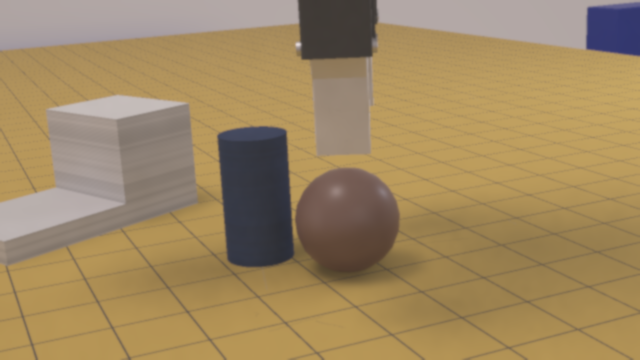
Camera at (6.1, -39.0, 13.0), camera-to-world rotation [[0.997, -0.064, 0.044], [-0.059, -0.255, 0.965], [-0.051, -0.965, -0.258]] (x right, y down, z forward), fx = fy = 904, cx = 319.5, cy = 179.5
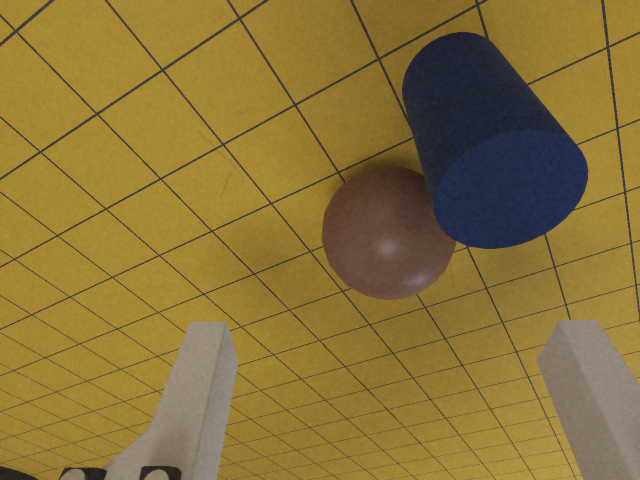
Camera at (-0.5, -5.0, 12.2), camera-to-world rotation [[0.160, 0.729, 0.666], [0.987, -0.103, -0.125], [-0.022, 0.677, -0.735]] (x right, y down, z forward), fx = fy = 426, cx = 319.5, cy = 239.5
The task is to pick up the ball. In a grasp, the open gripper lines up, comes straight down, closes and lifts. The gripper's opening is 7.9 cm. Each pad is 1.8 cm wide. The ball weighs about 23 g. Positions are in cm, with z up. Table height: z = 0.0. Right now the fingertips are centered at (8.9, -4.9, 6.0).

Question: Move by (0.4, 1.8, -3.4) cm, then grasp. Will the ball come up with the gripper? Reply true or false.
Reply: true

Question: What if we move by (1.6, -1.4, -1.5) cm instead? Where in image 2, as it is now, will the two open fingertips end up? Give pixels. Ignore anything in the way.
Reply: (215, 333) and (471, 332)

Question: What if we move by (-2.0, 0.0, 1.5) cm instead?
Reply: (189, 348) and (595, 348)
